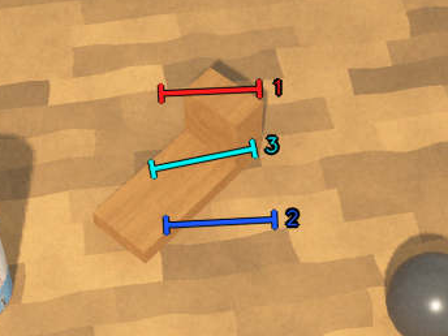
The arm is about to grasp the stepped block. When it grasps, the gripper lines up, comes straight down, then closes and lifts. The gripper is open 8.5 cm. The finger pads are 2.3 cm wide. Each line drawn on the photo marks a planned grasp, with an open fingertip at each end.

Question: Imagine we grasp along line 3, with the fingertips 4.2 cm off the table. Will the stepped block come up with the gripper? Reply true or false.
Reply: false
